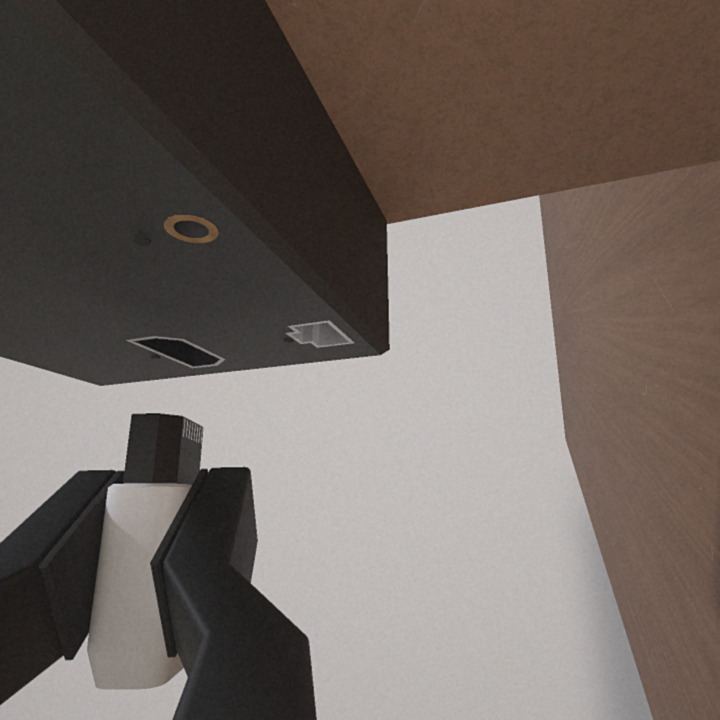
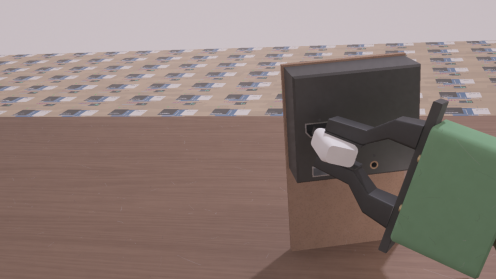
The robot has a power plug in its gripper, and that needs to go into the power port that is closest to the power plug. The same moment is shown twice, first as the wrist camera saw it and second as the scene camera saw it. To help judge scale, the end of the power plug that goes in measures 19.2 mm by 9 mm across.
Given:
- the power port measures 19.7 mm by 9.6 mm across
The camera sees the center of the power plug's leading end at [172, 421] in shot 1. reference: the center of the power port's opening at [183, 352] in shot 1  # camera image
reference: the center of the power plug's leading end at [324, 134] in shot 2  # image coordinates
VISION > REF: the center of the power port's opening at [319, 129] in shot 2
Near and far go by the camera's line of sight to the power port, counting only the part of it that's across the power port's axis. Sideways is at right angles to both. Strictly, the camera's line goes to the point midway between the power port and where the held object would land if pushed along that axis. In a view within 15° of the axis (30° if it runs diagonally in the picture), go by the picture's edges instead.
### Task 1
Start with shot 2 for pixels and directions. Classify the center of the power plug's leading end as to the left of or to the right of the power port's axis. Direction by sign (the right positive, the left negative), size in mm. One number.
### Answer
-0.1
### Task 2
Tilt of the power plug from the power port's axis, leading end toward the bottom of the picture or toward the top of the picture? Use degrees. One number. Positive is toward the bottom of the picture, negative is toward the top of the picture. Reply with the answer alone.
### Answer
0
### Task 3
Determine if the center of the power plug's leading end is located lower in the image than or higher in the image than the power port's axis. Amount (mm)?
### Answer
Higher, 1.0 mm
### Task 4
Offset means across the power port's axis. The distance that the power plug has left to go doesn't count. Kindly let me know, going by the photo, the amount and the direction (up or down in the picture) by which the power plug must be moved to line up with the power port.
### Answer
Down, 1.0 mm
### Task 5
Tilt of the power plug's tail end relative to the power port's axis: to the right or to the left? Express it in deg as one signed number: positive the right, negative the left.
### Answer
-1
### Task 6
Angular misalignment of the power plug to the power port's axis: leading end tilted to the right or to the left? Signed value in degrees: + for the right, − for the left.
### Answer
1
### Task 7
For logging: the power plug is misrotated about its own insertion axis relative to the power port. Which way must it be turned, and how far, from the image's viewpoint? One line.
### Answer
counterclockwise 19 degrees
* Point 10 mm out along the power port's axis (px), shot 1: [179, 397]
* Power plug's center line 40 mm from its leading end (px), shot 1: [151, 632]
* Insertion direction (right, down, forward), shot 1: [-0.01, -0.95, 0.30]
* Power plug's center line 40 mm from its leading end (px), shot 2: [338, 153]
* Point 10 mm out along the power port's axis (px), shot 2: [322, 133]
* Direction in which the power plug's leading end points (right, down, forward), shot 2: [-0.11, -0.31, 0.94]
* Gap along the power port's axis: 15.1 mm
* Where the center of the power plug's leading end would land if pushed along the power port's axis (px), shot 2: [319, 128]
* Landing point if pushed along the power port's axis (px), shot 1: [179, 353]
